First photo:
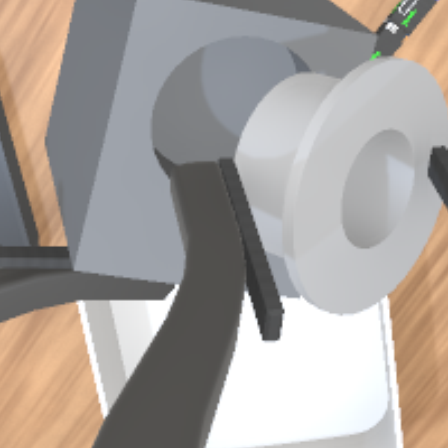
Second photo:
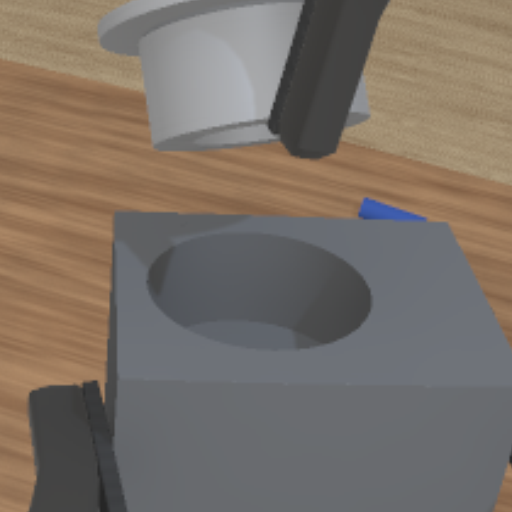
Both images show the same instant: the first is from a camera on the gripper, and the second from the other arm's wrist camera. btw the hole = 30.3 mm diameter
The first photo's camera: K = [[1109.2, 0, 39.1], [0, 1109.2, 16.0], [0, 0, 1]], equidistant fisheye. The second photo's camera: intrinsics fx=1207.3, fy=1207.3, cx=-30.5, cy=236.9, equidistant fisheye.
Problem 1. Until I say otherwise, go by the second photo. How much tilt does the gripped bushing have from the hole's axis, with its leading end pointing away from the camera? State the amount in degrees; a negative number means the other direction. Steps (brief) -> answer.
If it were straight, the gripped bushing would be seen about 67° from end-on
It's seen about 96° from end-on
Its rear end leans 96 - 67 = 29° further from the camera, so its leading end points nearer to the camera
=> -29
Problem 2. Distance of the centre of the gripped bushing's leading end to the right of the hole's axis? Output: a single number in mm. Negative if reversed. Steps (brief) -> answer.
Leading end at (261, 132), hole at (259, 286)
Gap along the axis ≈ 20.6 mm
Pushed straight in, it lands at (247, 273)
Its miss has a component of 14.2 px to the left
Scale that way ≈ 7.41 px/mm
Offset = 14.2 / 7.41 = 1.9 mm
=> -1.9
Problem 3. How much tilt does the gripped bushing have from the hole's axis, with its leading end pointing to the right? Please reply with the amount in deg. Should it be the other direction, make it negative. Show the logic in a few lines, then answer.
Leading end at (261, 132)
10 mm back along its center line: (250, 56)
If it were straight, that would be at (268, 59)
The difference has a component of 19.0 px to the left
At about 7.88 px/mm, that's 19.0 / 7.88 = 2.4 mm
Its rear end leans asin(2.4 / 10) = 14° that way, so its leading end points to the right
=> 14
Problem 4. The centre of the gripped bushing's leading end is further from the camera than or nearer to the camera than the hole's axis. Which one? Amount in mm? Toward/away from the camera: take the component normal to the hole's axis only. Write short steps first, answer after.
The second photo: leading end at (261, 132), hole at (259, 286)
The first photo: leading end at (294, 162), hole at (238, 122)
Let g be the gap along the axis, d the offset away from the second photo's camera, and s the offset to the right in the second photo
s ≈ -1.9 mm
In the second photo it looks 19.4 mm out along the axis: 0.86 g + 0.5 d = 19.4
In the first photo it looks 3.3 mm across the axis (right is positive): 0.53 d - 0.85 s = 3.3
Solving: g = 20.7 mm, d = 3.2 mm
=> Further, 3.2 mm
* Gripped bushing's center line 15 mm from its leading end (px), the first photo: (372, 187)
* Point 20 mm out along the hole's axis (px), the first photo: (270, 166)
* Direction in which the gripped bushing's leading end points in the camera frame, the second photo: [0.12, 0.99, -0.06]
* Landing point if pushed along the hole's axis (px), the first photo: (259, 118)
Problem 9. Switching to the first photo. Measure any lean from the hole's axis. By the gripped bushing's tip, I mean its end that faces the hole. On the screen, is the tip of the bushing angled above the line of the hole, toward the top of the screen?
No
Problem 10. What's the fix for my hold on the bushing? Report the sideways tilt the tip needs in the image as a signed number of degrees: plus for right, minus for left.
32°
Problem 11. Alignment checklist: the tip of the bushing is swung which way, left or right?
left
